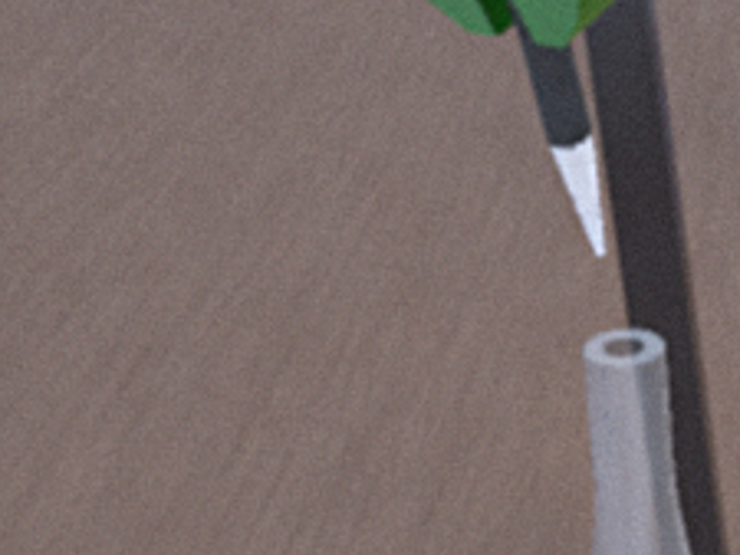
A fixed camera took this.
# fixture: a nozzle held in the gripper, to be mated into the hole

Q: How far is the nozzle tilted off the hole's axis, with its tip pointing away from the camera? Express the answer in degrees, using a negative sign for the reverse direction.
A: 9
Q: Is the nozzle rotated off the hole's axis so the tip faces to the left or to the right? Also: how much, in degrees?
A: 8° right
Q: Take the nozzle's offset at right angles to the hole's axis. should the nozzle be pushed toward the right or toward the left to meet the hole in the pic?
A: toward the right
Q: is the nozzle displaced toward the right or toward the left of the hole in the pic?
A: toward the left
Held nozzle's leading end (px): (600, 252)
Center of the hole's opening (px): (623, 347)
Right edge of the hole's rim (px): (645, 345)
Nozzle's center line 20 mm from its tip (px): (575, 155)
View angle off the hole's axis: 64°
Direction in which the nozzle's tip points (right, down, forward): [0.14, 0.73, 0.67]
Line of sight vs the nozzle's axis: 57°
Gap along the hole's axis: 18 mm
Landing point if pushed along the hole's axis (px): (608, 343)
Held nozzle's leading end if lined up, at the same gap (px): (616, 256)
